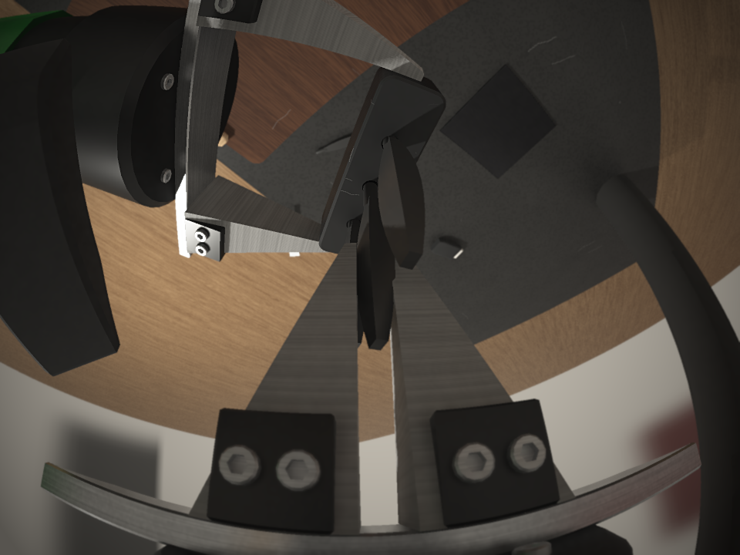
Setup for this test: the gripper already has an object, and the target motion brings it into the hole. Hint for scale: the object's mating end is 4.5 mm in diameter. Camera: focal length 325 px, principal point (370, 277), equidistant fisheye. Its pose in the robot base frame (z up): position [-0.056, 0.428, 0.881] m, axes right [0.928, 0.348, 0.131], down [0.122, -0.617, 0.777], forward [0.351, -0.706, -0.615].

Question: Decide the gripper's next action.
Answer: It's lined up and straight, so push it straight in.
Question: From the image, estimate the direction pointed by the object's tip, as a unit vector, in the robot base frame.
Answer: [0.11, -0.01, -0.99]
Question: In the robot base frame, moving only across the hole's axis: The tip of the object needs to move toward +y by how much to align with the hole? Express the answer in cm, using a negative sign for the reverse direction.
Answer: 0.01
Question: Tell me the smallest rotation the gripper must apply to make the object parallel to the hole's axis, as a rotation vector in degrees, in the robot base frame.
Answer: [0, 0, 0]
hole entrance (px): (370, 187)
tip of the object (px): (370, 187)
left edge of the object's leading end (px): (363, 188)
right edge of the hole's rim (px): (378, 187)
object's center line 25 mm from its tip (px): (373, 241)
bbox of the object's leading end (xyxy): [363, 181, 377, 193]
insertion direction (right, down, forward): [-0.03, -0.76, 0.65]
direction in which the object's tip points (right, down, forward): [-0.03, -0.76, 0.65]
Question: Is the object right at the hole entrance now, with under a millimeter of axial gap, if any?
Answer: yes
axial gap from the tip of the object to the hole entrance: 0.02 cm
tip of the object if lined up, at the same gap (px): (370, 187)
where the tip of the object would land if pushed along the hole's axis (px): (370, 187)
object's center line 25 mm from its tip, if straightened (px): (373, 241)
